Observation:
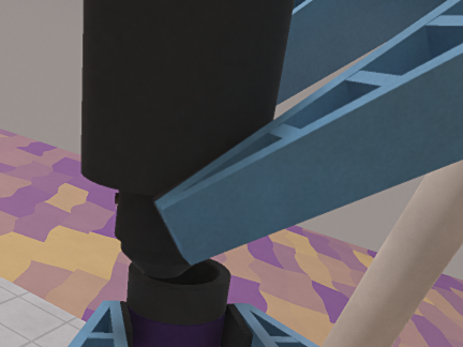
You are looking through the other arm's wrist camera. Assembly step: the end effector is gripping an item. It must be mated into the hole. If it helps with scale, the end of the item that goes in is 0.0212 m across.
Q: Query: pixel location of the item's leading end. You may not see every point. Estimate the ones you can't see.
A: (160, 269)

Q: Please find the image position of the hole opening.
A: (179, 269)

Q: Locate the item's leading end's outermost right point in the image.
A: (182, 271)

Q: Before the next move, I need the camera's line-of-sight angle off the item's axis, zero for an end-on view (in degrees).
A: 67

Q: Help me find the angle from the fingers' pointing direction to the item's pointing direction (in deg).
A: 59

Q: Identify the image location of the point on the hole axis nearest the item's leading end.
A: (181, 252)

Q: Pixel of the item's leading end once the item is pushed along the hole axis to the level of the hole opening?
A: (159, 287)

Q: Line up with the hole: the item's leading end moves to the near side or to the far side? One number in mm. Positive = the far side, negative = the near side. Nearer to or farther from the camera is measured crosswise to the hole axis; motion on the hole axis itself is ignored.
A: 14.3

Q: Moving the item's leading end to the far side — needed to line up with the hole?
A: yes

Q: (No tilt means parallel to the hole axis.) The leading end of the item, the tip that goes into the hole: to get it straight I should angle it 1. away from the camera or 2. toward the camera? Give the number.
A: 2

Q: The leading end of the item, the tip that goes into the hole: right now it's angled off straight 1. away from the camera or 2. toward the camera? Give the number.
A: 1

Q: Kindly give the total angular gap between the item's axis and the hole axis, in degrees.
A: 2
